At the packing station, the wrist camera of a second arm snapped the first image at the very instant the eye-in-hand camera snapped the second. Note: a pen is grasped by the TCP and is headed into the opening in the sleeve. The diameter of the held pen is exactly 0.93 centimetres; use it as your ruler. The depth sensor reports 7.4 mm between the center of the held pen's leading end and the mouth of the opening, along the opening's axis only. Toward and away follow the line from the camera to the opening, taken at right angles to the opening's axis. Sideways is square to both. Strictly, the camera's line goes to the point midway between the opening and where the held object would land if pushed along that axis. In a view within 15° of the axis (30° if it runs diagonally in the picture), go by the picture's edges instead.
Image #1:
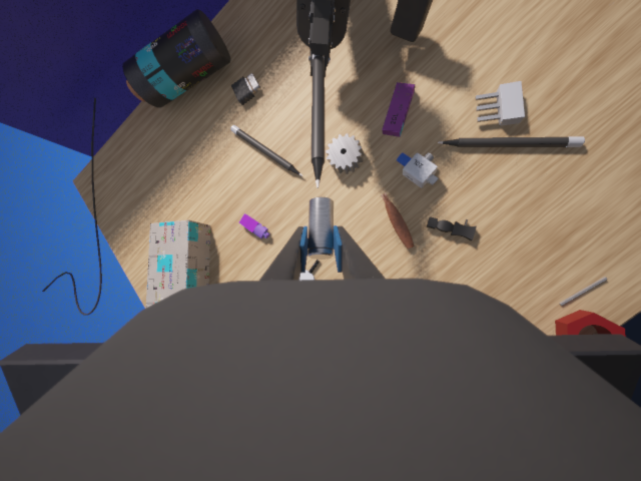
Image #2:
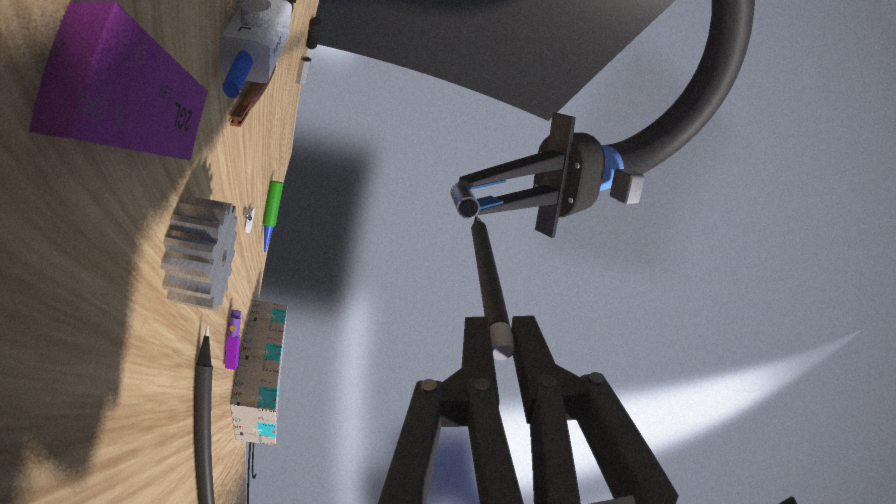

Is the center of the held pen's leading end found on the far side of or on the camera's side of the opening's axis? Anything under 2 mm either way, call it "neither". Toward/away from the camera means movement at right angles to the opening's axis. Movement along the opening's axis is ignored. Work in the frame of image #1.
camera's side
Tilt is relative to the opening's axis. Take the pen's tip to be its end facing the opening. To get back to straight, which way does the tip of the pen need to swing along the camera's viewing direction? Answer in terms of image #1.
Away from the camera
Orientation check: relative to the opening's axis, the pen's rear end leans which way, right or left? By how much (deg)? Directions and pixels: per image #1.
1° left
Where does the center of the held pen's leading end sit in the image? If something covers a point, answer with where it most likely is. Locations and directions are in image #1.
(317, 187)
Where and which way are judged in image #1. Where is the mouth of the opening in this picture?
(321, 201)
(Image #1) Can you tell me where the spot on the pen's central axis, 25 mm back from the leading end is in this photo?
(318, 155)
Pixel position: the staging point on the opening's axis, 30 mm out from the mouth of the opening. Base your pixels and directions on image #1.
(321, 159)
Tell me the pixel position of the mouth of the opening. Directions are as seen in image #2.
(468, 208)
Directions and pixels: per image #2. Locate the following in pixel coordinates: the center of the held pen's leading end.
(476, 215)
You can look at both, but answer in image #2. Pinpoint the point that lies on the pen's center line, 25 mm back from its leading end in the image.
(479, 231)
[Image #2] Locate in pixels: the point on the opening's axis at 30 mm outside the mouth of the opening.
(477, 226)
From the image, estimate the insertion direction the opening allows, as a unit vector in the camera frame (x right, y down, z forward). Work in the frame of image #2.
[-0.12, -0.46, 0.88]
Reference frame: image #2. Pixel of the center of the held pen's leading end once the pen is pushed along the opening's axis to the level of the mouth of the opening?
(474, 211)
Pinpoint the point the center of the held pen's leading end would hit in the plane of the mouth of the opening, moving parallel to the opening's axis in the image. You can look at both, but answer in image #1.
(317, 199)
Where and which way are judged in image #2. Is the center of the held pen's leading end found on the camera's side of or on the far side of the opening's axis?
far side
